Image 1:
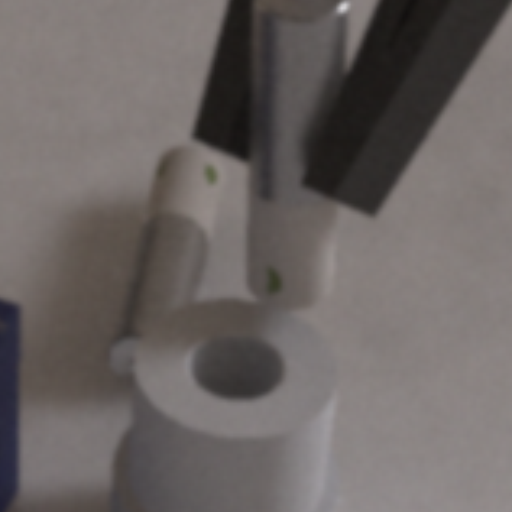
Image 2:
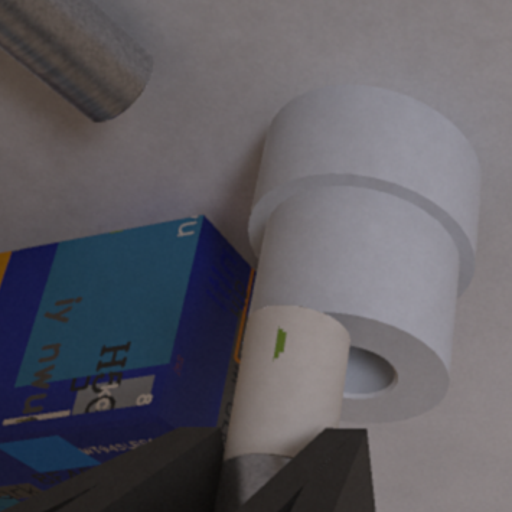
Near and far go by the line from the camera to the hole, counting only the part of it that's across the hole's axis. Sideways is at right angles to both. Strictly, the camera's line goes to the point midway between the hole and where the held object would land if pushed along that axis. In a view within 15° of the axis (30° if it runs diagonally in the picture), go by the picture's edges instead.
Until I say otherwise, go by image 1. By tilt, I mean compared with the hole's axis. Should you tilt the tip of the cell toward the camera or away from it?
toward
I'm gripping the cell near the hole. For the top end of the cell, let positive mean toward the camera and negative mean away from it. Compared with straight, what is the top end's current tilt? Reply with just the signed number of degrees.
3.2
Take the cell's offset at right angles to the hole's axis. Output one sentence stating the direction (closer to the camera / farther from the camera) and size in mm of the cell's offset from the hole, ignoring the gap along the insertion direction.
The cell is 12 mm farther from the camera.
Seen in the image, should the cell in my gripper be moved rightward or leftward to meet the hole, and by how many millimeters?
Leftward, 5 mm
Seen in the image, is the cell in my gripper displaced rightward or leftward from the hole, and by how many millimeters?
Rightward, 5 mm
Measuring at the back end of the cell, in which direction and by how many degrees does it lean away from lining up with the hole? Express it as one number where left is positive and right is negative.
+2.9°
